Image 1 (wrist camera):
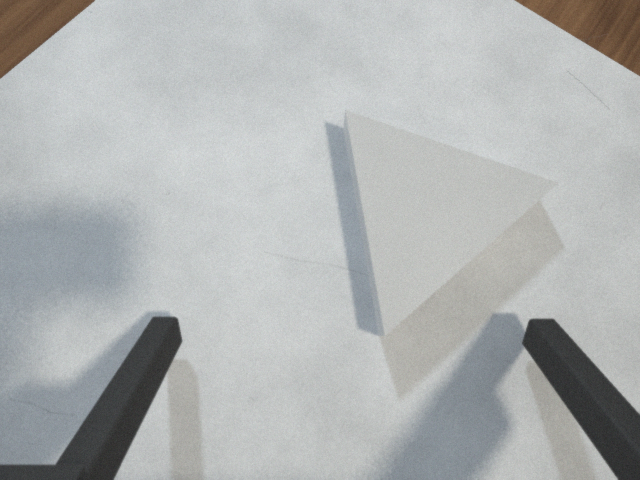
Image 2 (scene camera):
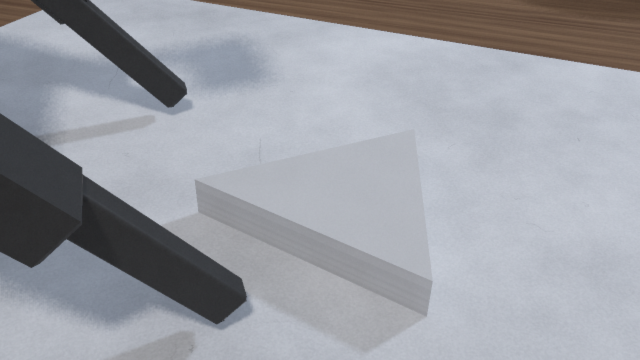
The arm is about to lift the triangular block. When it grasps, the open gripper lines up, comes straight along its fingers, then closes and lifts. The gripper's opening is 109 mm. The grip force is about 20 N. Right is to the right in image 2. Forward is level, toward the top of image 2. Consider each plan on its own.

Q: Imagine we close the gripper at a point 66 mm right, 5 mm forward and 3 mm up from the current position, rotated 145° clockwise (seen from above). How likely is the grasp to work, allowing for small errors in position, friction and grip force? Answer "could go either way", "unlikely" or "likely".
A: could go either way

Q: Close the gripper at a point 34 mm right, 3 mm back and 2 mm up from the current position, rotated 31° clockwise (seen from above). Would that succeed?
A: No
